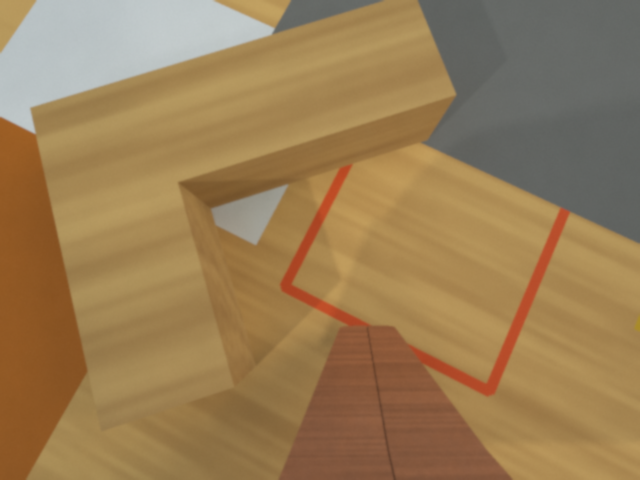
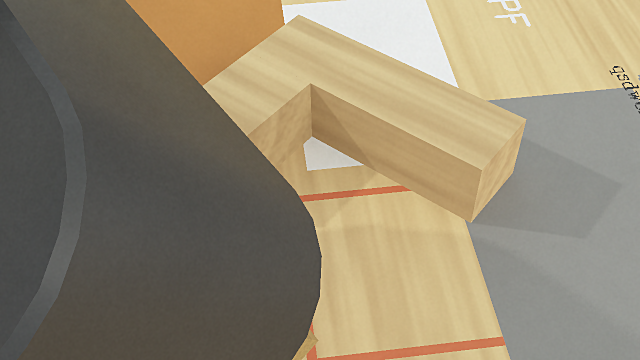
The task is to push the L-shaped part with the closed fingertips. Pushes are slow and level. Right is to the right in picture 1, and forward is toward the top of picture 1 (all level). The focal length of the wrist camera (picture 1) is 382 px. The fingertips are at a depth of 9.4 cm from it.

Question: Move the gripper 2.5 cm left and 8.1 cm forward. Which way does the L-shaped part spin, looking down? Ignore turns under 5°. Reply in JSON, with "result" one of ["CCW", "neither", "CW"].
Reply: {"result": "CCW"}

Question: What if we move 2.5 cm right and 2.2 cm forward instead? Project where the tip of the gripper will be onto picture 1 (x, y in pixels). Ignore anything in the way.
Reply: [464, 242]
